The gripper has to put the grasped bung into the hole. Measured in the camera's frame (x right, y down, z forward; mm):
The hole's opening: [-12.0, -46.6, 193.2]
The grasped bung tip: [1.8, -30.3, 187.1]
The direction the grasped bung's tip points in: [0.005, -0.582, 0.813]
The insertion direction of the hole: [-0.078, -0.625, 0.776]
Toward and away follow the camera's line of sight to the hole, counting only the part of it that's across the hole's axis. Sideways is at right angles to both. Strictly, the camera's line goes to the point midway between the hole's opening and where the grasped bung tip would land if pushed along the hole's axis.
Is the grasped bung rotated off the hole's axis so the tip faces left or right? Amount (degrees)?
4° right

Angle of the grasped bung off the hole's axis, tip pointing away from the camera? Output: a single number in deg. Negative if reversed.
4

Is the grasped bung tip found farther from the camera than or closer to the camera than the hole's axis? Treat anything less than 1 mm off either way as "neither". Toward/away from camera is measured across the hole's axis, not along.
farther

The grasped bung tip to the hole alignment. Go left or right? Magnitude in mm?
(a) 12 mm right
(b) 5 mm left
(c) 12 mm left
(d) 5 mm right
c
